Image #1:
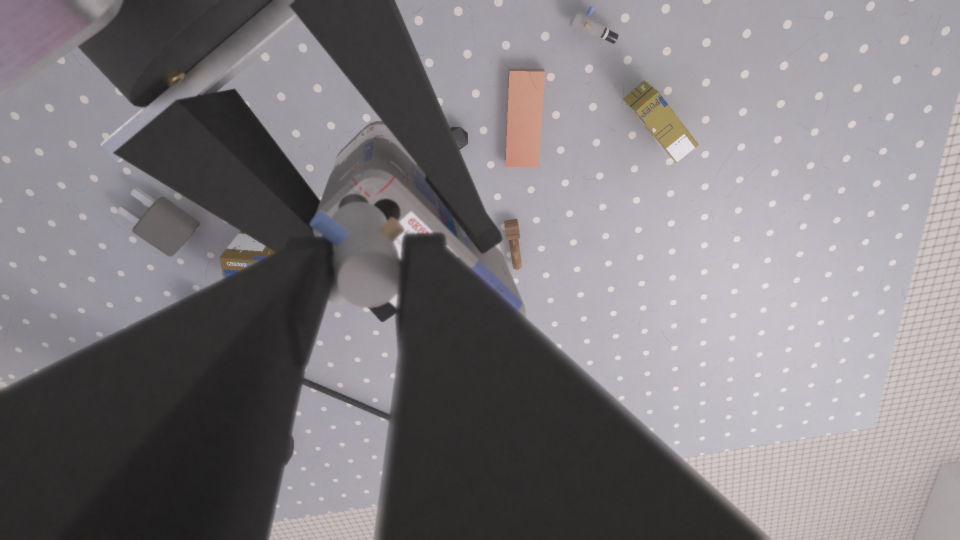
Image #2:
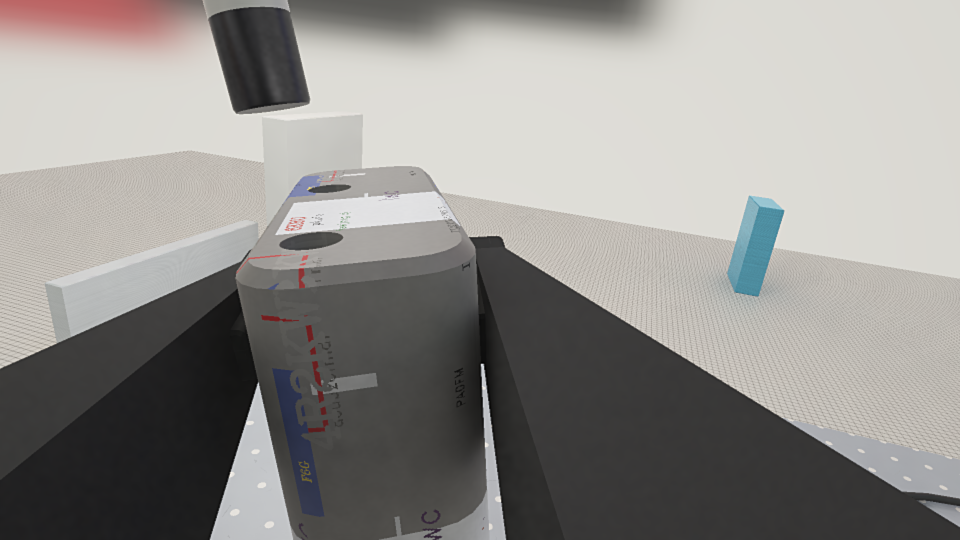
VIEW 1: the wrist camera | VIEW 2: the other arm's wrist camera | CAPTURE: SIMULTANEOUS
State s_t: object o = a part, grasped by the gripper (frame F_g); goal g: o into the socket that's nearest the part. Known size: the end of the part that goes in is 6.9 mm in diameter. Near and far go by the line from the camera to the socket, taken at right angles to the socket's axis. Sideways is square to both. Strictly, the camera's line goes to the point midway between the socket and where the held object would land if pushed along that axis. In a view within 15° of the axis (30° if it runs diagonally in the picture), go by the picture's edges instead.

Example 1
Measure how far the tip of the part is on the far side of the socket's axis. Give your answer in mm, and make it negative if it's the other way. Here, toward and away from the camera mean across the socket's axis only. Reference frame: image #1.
-6.0
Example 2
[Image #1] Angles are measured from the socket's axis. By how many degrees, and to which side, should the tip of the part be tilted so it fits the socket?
8° to the right
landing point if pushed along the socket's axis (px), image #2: (300, 266)
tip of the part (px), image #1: (354, 207)
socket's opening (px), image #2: (311, 240)
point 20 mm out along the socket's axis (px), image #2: (282, 60)
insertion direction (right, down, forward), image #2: [0.04, 0.94, 0.35]
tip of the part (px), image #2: (273, 108)
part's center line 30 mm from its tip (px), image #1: (368, 269)
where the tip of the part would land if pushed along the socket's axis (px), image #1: (358, 185)
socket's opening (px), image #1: (386, 212)
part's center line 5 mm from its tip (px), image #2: (258, 51)
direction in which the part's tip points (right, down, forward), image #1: [-0.29, -0.46, 0.84]
